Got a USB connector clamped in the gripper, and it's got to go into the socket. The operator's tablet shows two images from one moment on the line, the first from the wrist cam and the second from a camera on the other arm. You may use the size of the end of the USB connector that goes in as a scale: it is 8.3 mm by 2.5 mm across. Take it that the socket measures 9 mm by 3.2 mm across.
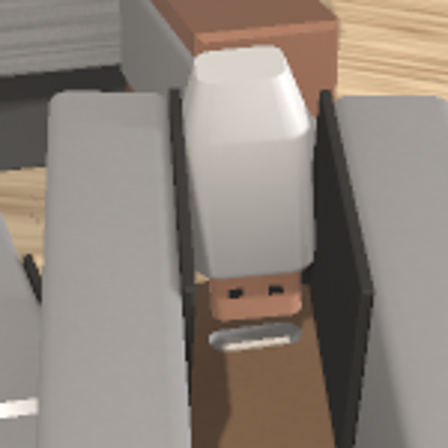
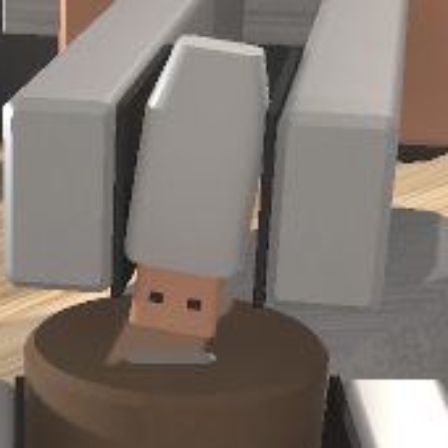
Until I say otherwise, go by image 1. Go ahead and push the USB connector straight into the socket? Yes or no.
No. Tilt the USB connector's rear end 7° right and 2° away from the camera, pivoting on its tip. Turn it 12° counterclockwise, as seen from its rear end. Then guide it straight in.
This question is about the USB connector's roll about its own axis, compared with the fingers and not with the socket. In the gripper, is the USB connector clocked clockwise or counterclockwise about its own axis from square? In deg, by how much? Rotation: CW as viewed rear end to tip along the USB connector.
counterclockwise, 1°
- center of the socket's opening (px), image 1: (255, 336)
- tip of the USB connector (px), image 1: (256, 311)
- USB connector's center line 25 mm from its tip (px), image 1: (241, 83)
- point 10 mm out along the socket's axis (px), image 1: (262, 250)
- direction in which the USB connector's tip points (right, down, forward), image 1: [0.11, 0.81, 0.57]
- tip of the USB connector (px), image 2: (171, 329)
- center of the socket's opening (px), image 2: (169, 357)
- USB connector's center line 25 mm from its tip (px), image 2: (217, 66)
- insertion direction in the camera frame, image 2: [0.00, 0.89, 0.45]
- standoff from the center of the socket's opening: 2.9 mm
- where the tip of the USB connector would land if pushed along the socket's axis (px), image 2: (169, 358)
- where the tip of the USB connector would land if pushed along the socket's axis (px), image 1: (254, 336)
